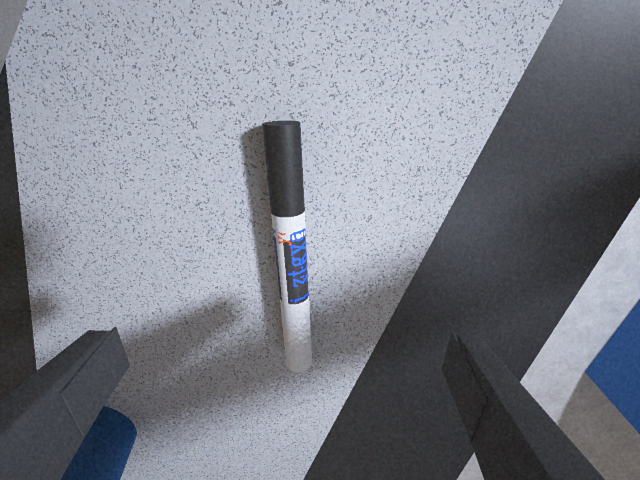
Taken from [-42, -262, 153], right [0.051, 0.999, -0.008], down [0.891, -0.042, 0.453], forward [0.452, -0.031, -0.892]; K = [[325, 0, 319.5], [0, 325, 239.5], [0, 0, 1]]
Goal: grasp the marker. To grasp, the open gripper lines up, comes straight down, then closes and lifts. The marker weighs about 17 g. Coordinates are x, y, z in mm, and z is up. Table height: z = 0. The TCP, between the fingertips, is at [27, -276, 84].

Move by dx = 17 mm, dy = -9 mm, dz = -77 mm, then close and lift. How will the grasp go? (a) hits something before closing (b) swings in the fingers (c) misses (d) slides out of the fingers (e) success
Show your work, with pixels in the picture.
Open fingertips: [198, 260] and [374, 262]
Their height above the table: 7 mm
Way in: clear.
The fingers overlap it by 9 mm from their tips.
Width at the pads: 15 mm
Once gripped, the pads press on it head-on.
Weight: about 17 g
Center of mass: [292, 264], 1 mm horizontally from the middle of where it's gripped
The pads can hold that.
Answer: e

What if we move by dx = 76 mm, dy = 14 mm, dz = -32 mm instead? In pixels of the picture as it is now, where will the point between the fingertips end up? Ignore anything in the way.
[336, 414]

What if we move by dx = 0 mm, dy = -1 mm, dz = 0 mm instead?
[279, 348]

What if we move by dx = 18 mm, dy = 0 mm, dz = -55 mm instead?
[301, 289]

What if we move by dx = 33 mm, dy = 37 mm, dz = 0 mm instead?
[405, 419]

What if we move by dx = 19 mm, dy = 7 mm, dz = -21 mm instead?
[314, 342]

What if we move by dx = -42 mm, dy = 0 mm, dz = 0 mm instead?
[266, 212]
